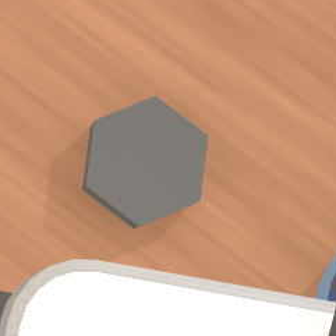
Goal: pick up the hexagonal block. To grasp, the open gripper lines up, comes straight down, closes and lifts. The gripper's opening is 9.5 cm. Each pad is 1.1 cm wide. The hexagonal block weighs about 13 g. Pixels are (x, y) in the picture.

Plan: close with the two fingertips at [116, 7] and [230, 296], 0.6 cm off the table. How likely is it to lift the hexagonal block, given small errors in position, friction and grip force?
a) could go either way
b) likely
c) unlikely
b
